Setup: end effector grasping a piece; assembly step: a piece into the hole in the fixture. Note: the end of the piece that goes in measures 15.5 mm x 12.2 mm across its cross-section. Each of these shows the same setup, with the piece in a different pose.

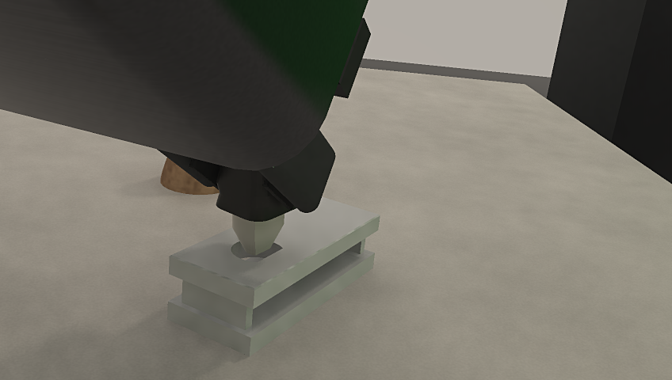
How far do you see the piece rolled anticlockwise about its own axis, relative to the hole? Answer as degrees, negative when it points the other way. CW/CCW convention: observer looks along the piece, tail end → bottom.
-6

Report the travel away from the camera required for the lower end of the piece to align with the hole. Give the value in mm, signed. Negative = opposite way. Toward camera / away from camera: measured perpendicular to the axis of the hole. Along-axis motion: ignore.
0.1

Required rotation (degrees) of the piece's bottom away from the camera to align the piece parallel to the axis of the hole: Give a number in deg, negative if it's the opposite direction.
-2

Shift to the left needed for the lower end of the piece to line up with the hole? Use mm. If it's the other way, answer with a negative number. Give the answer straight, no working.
-0.1

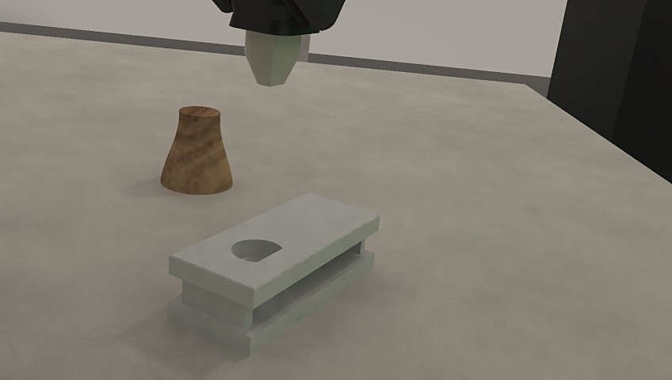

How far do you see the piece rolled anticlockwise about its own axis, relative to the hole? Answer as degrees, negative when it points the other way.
0

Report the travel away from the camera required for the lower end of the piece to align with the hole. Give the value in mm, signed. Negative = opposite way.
0.0

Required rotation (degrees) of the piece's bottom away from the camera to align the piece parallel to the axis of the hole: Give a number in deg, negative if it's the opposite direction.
0

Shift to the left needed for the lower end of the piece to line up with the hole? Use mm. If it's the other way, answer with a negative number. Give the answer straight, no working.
0.0

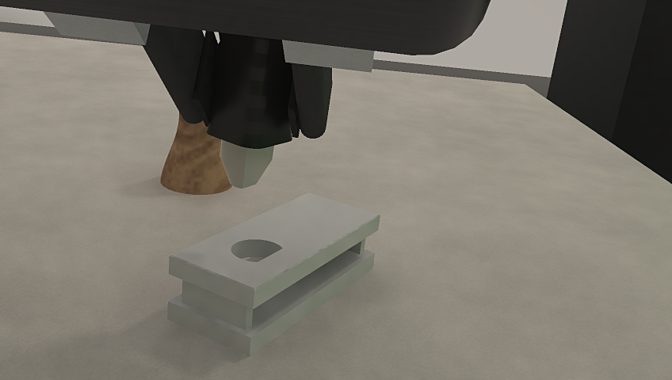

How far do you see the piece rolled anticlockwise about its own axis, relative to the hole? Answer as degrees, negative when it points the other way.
-1

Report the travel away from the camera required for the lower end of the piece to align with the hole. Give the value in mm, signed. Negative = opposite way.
-2.6

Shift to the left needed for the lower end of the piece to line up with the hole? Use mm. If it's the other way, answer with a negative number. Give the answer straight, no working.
-5.6

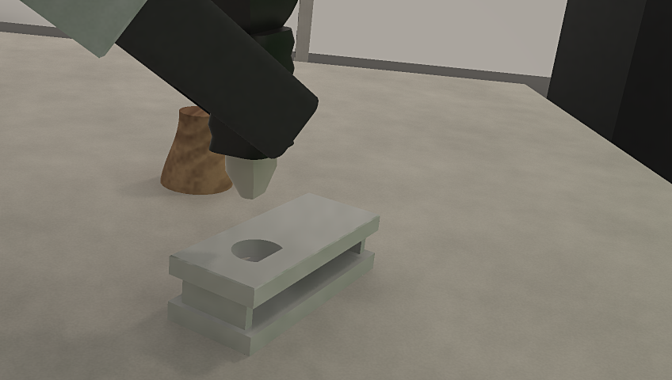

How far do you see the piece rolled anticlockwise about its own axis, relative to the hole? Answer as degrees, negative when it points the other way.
4

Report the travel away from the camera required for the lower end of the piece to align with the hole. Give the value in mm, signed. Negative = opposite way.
-1.9

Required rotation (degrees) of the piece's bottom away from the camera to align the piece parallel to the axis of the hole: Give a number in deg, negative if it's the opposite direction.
-1

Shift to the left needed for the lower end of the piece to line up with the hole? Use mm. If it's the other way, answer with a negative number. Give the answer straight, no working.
-2.7

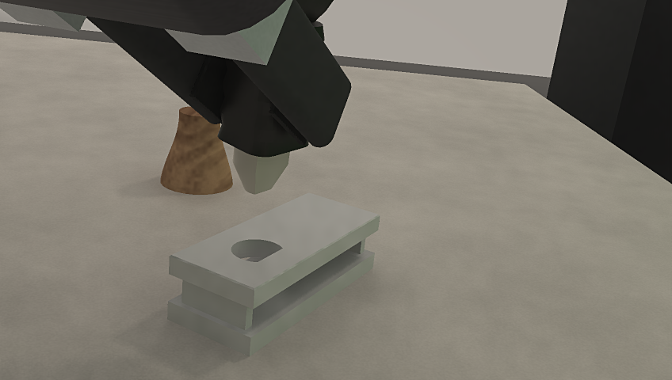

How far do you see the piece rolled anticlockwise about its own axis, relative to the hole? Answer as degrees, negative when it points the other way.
-9

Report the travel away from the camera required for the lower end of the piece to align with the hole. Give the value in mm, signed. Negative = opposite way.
6.0

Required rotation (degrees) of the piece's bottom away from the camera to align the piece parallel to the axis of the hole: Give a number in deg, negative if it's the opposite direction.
-5

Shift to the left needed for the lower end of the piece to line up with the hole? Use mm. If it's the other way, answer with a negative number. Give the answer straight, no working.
-1.4

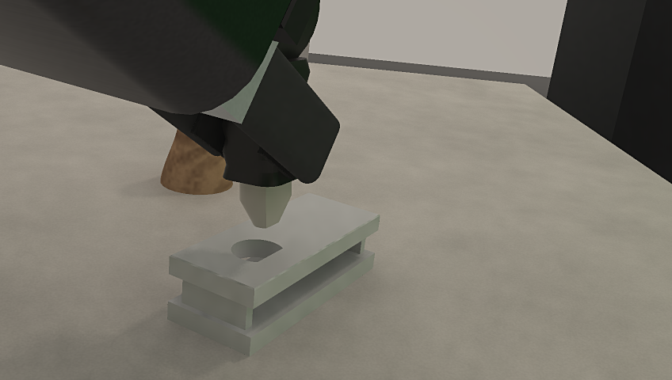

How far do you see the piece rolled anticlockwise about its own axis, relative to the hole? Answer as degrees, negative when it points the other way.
0

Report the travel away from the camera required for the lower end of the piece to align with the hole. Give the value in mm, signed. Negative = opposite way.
2.0

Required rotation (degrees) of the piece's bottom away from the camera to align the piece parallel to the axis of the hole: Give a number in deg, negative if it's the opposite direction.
3

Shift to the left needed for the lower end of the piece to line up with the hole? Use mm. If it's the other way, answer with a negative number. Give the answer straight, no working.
1.9

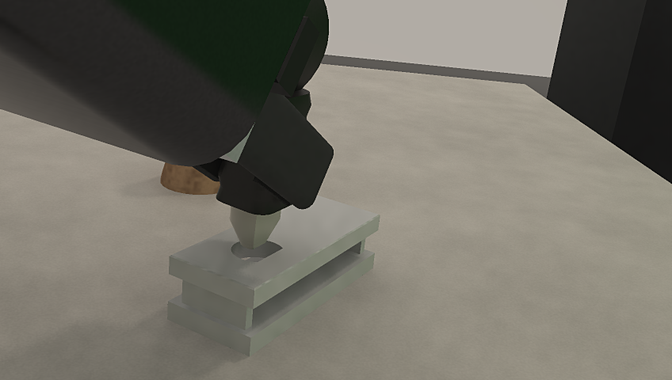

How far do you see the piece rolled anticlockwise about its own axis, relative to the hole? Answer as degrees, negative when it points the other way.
0

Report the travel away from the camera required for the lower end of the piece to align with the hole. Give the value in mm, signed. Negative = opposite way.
-2.3

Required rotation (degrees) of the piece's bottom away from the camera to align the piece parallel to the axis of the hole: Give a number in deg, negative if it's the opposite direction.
-1

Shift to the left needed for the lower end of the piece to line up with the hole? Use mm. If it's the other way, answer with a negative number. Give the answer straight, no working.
-1.5

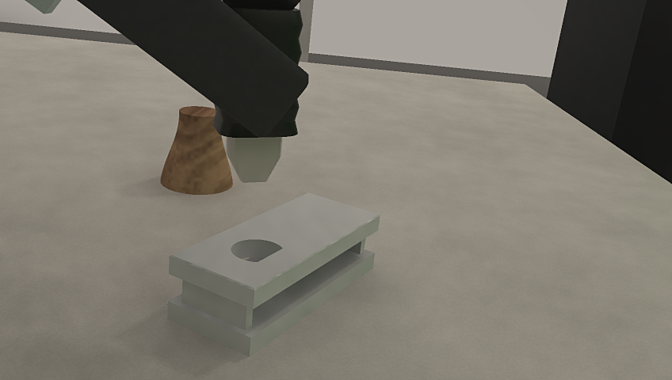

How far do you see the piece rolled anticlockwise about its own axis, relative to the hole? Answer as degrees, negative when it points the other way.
-40

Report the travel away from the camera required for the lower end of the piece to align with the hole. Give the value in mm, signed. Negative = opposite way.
2.8

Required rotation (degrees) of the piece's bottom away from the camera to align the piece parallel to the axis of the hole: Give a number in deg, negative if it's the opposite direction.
1

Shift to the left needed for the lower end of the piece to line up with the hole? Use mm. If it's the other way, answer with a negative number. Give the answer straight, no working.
-2.8
